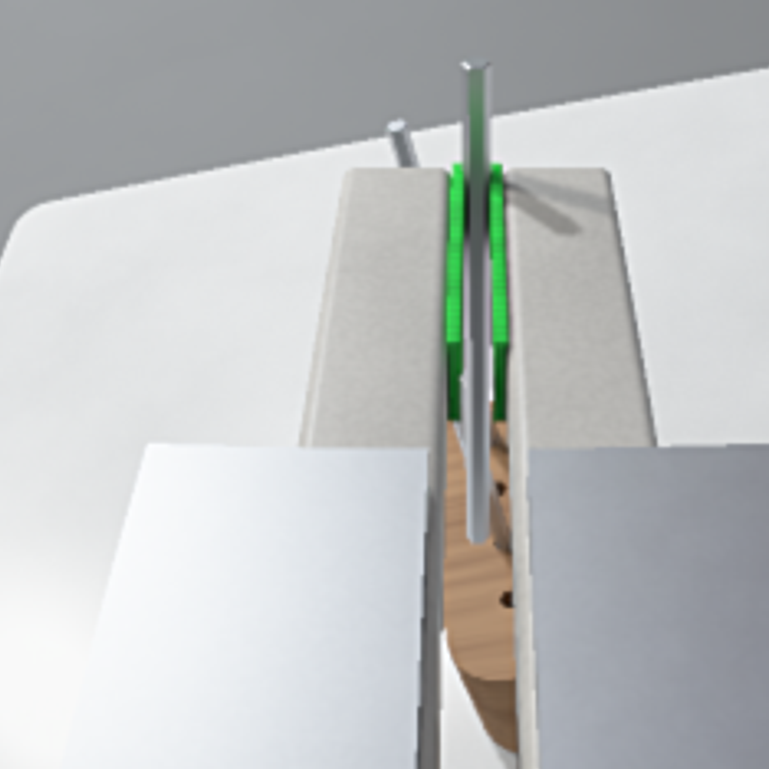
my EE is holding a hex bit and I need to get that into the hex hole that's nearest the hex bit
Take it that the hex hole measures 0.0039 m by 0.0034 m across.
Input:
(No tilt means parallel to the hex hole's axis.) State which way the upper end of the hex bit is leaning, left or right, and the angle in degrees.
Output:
Right, 13 degrees

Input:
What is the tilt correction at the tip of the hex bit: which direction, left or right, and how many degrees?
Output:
Right, 13°

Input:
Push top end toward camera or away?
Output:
toward

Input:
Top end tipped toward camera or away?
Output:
away

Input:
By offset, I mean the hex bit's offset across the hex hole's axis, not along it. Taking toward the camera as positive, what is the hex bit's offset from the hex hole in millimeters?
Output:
5.7 mm
